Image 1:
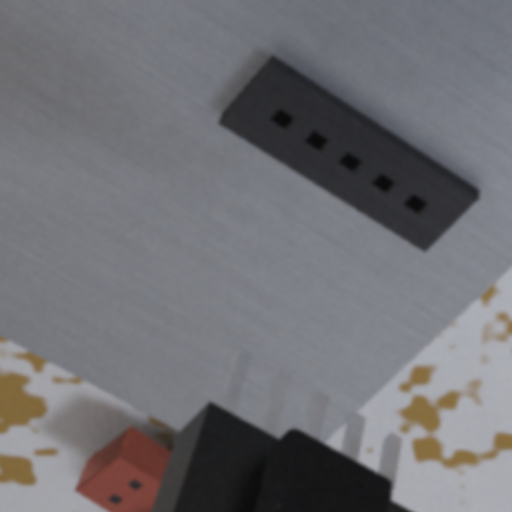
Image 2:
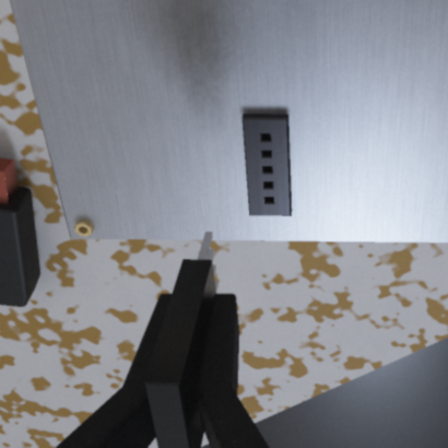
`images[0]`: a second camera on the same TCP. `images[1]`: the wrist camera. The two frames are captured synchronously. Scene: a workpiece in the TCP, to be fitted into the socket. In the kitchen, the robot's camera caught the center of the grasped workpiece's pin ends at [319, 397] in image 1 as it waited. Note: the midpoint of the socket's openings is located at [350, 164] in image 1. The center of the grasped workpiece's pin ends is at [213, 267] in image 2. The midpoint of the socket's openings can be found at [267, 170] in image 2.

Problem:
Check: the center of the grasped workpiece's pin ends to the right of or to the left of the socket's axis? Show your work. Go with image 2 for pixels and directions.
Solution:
Leading end at [213, 267], socket at [267, 170]
Gap along the axis ≈ 25.4 mm
Pushed straight in, it lands at [229, 193]
Its miss has a component of 32.8 px to the left
Scale that way ≈ 3.83 px/mm
Offset = 32.8 / 3.83 = 8.6 mm
Answer: left
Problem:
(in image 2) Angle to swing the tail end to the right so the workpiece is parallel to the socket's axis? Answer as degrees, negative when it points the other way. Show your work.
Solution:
Leading end at [213, 267]
30 mm back along its center line: [181, 390]
If it were straight, that would be at [185, 390]
The difference has a component of 3.6 px to the left
At about 5.39 px/mm, that's 3.6 / 5.39 = 0.7 mm
Its tail end leans asin(0.7 / 30) = 1° that way, so its leading end points to the right
Answer: 1
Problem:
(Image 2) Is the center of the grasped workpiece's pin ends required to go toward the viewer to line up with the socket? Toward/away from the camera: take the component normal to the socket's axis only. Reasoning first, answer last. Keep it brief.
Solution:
Image 2: leading end at [213, 267], socket at [267, 170]
Image 1: leading end at [319, 397], socket at [350, 164]
Let g be the gap along the axis, d the offset away from image 2's camera, and s the offset to the right in image 2
s ≈ -8.6 mm
In image 2 it looks 23.4 mm out along the axis: 0.63 g + 0.78 d + 0.03 s = 23.4
In image 1 it looks 3.0 mm across the axis (right is positive): 0.81 d + 0.59 s = 3.0
Solving: g = 25.2 mm, d = 10.0 mm
Answer: yes
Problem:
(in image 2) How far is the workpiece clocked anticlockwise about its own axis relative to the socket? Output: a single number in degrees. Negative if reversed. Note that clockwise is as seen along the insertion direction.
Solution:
0
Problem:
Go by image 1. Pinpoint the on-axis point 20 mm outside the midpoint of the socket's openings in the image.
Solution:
[322, 274]
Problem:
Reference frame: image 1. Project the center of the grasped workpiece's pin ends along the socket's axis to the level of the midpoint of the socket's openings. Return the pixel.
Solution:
[354, 245]
